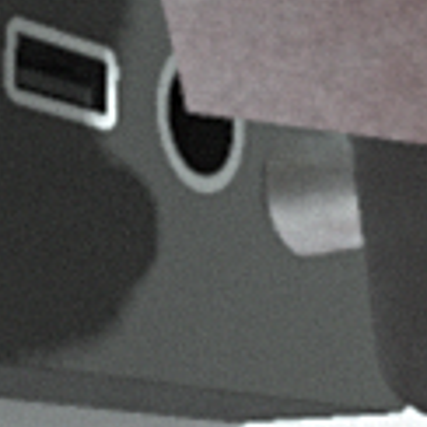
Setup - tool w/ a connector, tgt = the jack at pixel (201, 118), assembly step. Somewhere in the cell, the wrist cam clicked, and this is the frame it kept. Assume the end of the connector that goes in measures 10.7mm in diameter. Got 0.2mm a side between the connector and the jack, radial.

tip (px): [282, 197]
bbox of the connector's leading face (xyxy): [260, 155, 304, 239]
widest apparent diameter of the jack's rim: 119 px
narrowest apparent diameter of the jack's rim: 67 px
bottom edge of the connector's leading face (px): [289, 239]
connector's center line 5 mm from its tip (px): [332, 188]
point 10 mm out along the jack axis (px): [293, 105]
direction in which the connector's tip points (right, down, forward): [-0.91, 0.15, 0.40]
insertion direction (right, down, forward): [-0.89, 0.10, 0.44]
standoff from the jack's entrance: 11.8 mm
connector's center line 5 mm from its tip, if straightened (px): [331, 191]
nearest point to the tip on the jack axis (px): [310, 103]
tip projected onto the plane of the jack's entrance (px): [171, 210]
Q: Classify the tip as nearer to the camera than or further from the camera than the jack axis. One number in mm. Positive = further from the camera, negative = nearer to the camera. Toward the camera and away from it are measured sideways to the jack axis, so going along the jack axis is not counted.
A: -6.5
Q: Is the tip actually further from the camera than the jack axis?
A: no
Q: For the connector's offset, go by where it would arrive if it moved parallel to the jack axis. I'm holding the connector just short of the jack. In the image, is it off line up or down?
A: down
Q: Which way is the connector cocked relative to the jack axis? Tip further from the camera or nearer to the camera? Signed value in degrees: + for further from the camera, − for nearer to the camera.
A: -3
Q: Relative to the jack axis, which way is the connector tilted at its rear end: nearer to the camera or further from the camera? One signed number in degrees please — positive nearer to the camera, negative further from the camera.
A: -3
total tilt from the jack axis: 4°
